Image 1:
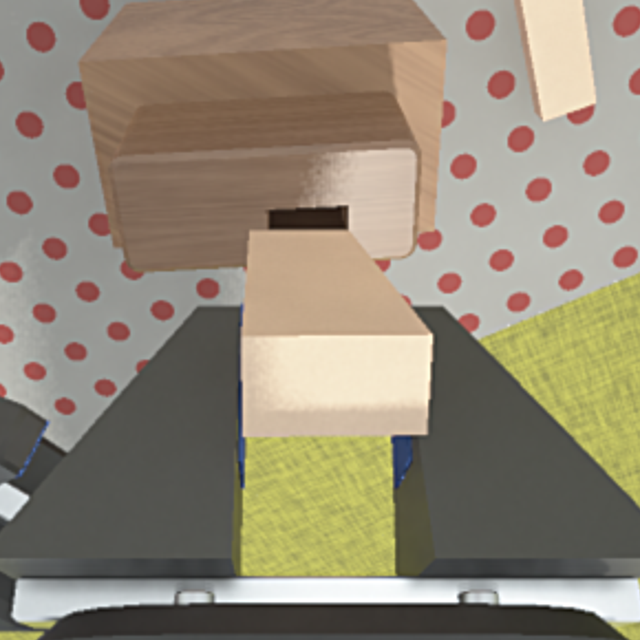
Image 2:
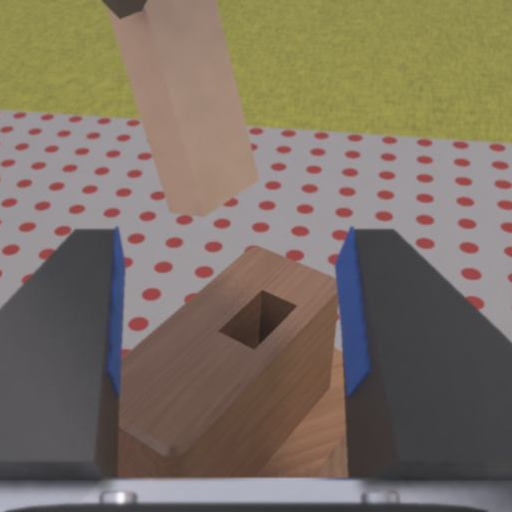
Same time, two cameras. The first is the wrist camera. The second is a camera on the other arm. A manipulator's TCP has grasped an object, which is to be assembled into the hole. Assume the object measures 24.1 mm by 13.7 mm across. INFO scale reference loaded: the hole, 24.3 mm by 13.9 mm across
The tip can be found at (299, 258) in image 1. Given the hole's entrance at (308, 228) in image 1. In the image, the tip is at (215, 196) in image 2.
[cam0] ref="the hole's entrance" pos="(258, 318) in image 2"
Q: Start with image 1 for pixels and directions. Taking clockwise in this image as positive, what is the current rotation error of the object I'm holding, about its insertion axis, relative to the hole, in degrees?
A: +3°
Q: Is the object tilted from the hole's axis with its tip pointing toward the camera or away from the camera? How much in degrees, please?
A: 17° away
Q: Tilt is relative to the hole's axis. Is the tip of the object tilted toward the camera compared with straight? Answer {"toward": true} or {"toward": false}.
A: {"toward": false}
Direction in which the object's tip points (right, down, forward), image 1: [-0.02, -0.29, 0.96]
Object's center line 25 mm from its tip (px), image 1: (305, 279)
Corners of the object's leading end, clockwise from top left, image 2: (169, 212), (224, 177), (259, 180), (204, 217)
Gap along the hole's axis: 43.3 mm
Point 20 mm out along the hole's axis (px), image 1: (311, 259)
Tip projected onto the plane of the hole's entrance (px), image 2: (219, 309)
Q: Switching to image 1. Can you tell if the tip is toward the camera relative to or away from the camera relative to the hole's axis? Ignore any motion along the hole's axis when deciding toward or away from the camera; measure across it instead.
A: Toward
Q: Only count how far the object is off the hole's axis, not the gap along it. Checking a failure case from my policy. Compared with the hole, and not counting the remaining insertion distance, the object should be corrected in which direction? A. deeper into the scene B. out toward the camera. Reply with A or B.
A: A
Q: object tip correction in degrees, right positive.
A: 2
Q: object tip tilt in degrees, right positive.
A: -2
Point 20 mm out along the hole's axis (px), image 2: (258, 269)
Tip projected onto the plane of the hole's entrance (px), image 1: (294, 189)
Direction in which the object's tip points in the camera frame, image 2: [0.26, 0.86, 0.43]
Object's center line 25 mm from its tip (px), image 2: (192, 112)
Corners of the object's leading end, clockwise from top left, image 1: (249, 230), (349, 230), (348, 285), (250, 286)
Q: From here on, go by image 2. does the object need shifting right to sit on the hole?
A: yes
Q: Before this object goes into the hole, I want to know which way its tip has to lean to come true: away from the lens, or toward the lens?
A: Away from the lens
